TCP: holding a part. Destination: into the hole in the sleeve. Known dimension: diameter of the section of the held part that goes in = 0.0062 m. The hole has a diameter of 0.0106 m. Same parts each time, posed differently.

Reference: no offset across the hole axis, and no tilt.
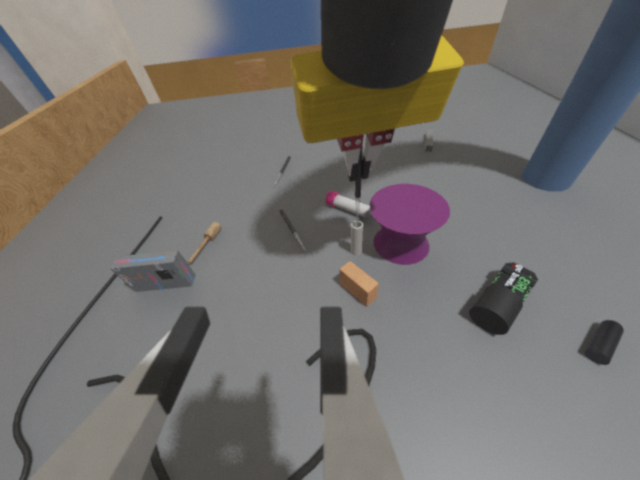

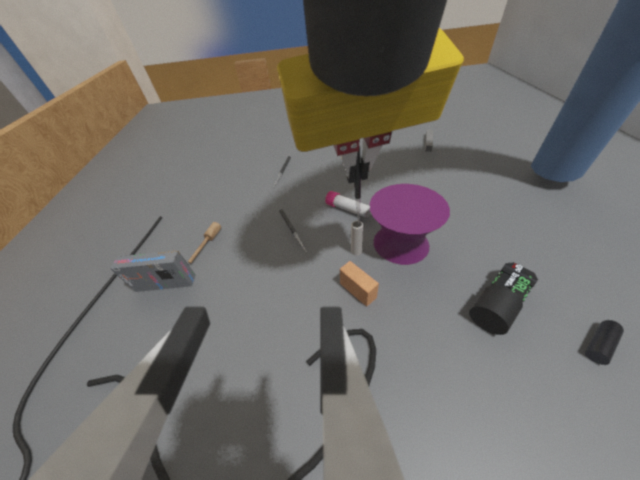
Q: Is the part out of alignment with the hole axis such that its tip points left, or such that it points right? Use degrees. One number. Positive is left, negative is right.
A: -2
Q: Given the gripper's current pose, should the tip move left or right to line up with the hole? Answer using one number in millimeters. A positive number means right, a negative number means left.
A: -1.8
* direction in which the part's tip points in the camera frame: [0.13, 0.64, 0.76]

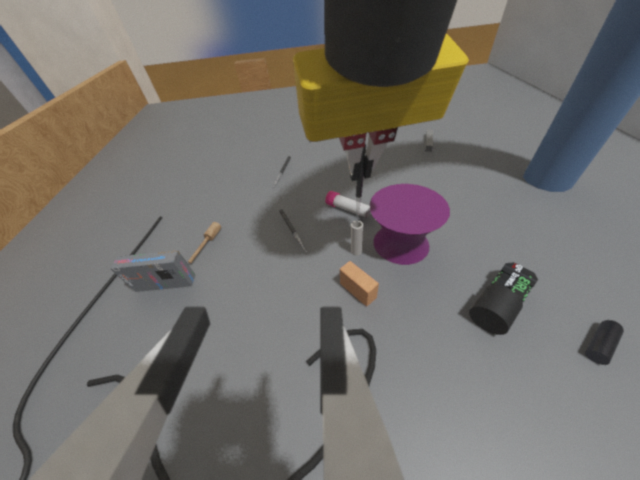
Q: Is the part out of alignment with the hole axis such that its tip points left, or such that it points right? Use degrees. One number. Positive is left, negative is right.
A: 2
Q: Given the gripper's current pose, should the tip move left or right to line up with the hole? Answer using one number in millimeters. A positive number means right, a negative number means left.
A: 0.6
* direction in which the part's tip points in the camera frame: [0.05, 0.68, 0.73]

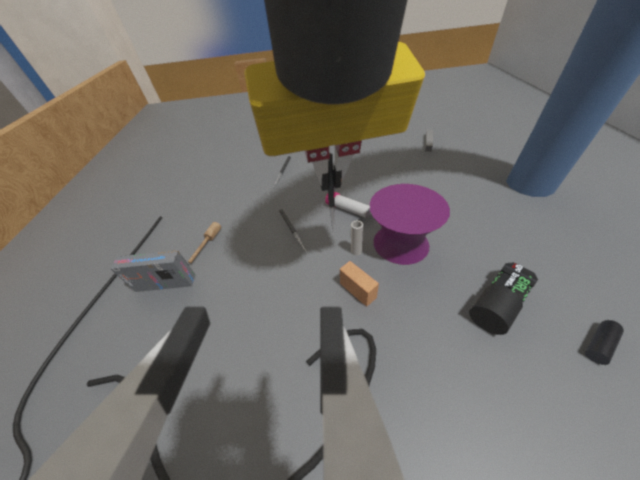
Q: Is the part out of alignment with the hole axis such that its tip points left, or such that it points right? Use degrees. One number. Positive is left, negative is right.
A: 1
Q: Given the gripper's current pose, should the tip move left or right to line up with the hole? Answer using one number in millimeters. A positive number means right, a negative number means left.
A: 26.3
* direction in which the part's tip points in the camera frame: [0.08, 0.68, 0.73]

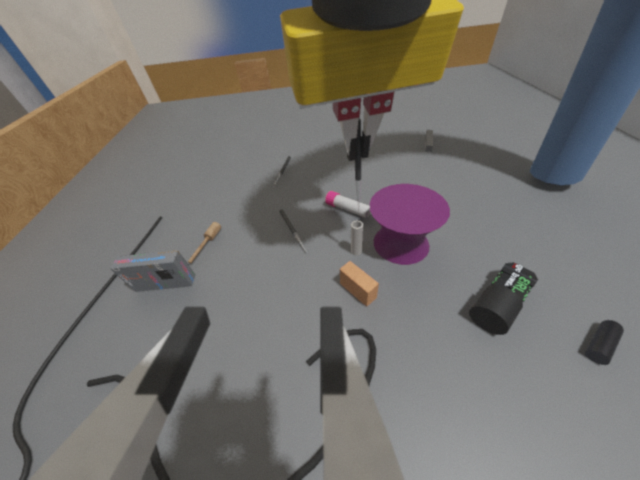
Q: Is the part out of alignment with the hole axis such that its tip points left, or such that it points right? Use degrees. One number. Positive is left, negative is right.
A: -2
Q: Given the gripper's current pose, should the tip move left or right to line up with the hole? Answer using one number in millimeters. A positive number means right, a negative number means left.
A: -1.5
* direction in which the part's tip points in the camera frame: [0.11, 0.73, 0.67]

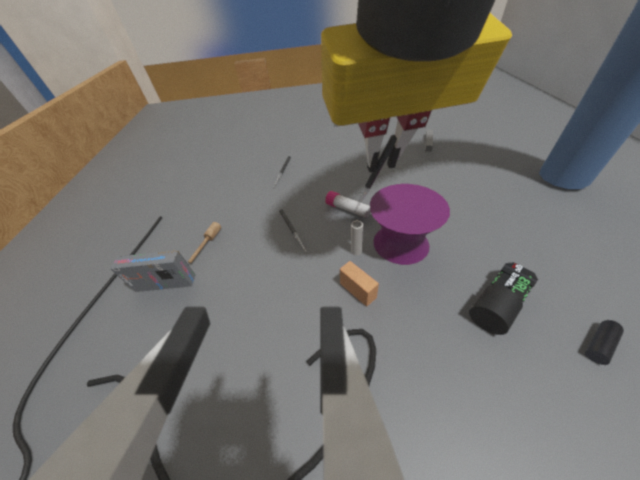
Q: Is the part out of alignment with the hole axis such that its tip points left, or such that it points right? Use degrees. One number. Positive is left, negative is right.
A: 20
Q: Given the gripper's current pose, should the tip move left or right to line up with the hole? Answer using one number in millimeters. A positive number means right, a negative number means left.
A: 3.5
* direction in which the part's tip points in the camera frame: [-0.24, 0.57, 0.79]

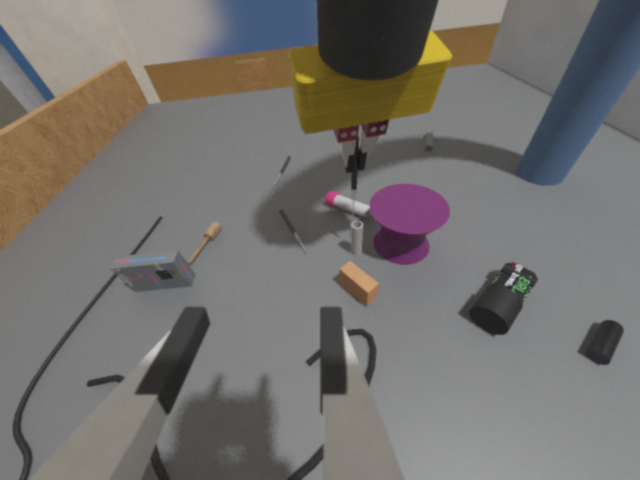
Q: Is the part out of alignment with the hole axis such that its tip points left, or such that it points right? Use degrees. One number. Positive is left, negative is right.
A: 1
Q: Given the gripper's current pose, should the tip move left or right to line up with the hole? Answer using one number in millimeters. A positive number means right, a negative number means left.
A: 4.9
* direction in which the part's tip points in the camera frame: [0.06, 0.71, 0.70]

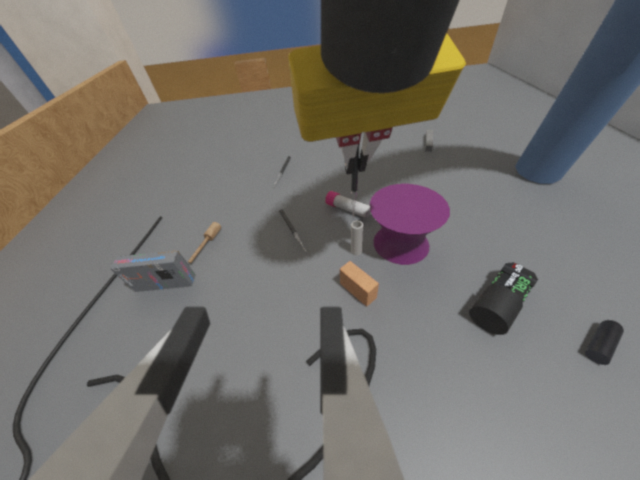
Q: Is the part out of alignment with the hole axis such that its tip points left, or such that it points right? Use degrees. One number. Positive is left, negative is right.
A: 1
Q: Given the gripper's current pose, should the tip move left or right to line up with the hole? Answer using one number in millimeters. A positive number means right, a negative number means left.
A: 4.7
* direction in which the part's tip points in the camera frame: [0.05, 0.73, 0.68]
